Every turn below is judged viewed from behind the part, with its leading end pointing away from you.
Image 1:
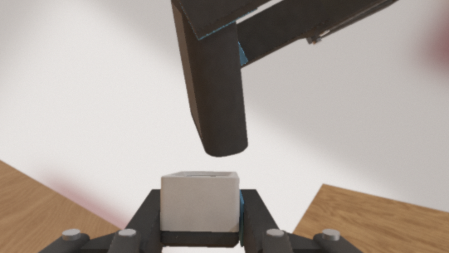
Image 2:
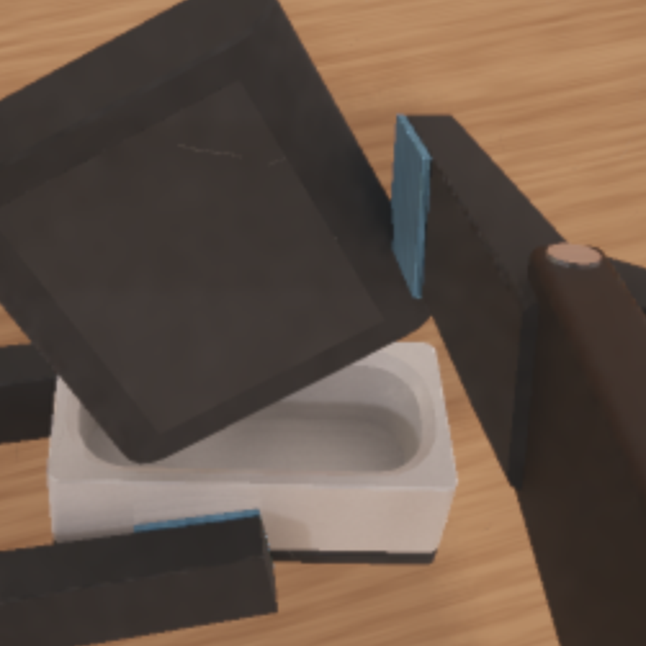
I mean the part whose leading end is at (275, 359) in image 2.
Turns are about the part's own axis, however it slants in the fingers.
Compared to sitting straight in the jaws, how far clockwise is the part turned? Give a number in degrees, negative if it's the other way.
-9.2
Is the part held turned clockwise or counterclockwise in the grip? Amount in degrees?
9.2 degrees counterclockwise
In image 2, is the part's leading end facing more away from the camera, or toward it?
away
